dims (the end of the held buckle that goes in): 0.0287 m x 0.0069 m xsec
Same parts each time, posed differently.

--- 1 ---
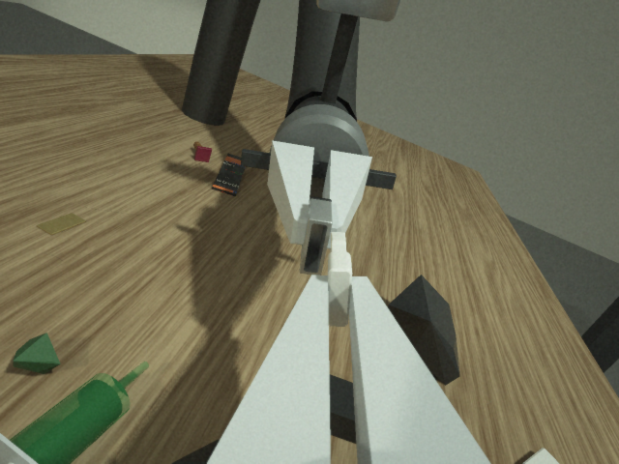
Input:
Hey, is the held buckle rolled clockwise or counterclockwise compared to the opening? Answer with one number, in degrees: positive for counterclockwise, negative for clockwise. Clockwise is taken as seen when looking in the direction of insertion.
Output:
+8
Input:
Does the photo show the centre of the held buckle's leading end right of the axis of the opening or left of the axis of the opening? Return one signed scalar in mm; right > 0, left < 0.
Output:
+11.0
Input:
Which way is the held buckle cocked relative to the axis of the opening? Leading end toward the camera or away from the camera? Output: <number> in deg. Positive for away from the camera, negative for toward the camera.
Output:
0
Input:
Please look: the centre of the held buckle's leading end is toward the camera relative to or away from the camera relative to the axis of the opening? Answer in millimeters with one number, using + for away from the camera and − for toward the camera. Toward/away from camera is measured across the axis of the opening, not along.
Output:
+2.2
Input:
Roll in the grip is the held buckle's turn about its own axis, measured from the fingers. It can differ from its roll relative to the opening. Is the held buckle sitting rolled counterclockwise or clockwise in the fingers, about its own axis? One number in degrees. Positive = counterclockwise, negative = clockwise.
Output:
0

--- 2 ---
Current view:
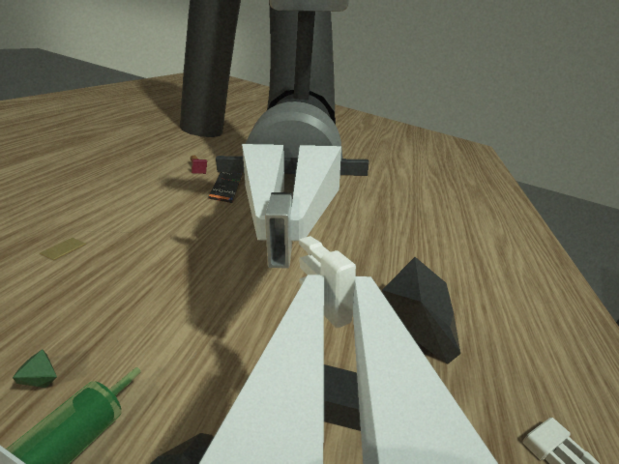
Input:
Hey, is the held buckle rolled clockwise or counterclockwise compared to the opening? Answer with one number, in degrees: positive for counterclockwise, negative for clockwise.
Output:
0
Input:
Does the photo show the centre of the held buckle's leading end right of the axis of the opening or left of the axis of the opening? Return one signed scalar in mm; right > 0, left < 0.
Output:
+15.2
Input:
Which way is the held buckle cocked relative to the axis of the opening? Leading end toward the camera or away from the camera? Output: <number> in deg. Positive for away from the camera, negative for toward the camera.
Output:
+8
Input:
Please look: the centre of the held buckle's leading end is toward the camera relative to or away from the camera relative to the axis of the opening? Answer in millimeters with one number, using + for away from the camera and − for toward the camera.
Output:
+0.5
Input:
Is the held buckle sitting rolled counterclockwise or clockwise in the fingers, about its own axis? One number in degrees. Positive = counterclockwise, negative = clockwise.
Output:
+1

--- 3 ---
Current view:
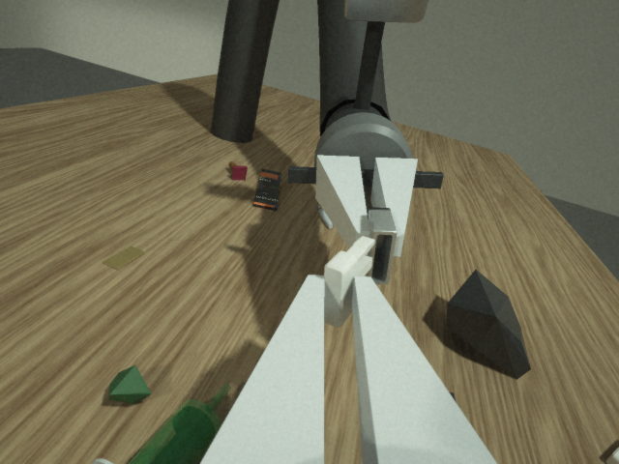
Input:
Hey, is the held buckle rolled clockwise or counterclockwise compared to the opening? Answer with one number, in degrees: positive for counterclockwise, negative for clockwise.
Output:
+1
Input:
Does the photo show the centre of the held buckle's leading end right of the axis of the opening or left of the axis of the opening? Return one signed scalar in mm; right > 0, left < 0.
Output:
-7.7
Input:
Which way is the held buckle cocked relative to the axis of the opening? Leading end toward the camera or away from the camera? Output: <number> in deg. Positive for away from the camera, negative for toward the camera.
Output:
+9
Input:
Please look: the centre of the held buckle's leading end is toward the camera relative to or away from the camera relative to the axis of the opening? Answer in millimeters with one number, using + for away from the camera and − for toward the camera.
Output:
-4.9
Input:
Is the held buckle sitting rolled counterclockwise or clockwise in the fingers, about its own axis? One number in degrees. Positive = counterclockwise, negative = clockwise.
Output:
0

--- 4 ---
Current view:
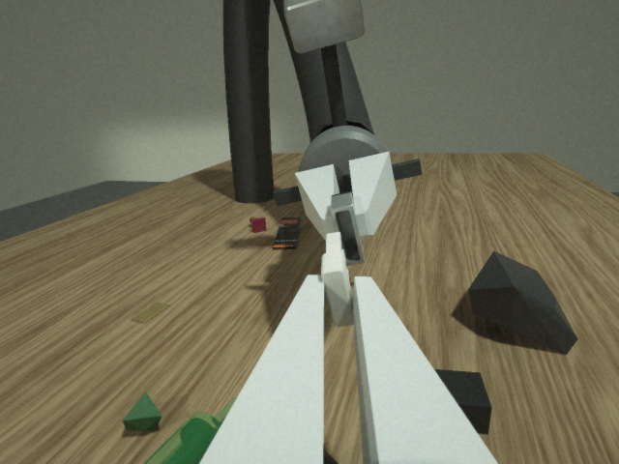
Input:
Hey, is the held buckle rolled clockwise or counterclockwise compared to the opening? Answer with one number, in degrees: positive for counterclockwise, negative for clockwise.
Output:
-2
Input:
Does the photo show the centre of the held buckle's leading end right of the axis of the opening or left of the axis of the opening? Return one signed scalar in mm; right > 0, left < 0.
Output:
-5.2
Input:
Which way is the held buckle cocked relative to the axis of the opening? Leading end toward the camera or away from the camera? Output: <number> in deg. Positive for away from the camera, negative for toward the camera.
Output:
-8
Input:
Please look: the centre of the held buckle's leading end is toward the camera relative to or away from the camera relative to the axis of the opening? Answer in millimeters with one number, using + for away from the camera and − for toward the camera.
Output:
+5.5
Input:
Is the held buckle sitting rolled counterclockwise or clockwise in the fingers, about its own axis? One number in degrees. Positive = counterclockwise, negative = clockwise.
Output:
+13

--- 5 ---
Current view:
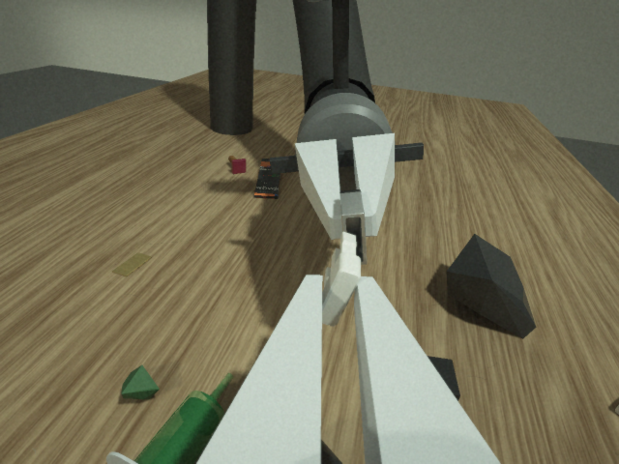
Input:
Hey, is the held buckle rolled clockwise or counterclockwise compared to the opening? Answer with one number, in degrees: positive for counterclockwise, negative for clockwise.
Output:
-25
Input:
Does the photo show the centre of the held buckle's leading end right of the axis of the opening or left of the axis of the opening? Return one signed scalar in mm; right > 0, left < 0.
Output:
-8.0
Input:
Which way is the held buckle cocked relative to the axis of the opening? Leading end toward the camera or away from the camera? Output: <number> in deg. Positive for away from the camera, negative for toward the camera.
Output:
+3
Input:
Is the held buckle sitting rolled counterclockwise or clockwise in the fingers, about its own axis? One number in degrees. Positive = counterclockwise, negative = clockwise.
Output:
-17

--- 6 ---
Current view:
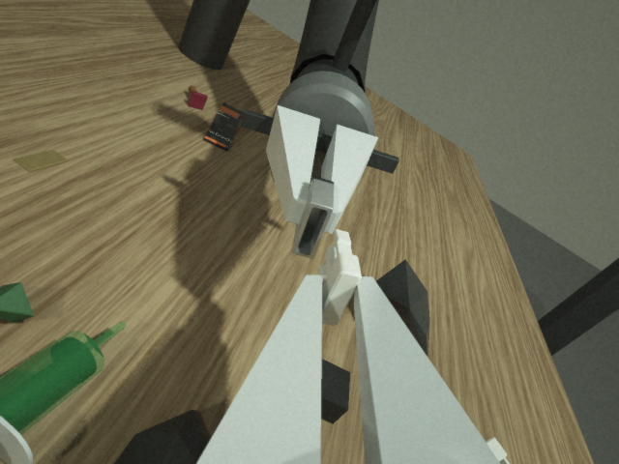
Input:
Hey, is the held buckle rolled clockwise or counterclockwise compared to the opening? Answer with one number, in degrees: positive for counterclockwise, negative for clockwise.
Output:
-1
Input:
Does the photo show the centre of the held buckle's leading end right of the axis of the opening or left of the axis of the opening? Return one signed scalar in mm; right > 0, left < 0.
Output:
+11.4
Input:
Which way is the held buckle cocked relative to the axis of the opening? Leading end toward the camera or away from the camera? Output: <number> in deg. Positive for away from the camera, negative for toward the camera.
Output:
+2
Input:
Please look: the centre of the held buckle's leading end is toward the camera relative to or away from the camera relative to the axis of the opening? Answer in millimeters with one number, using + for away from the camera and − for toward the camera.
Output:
+9.8
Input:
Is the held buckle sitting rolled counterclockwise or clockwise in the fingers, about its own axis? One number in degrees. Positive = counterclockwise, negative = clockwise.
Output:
-17
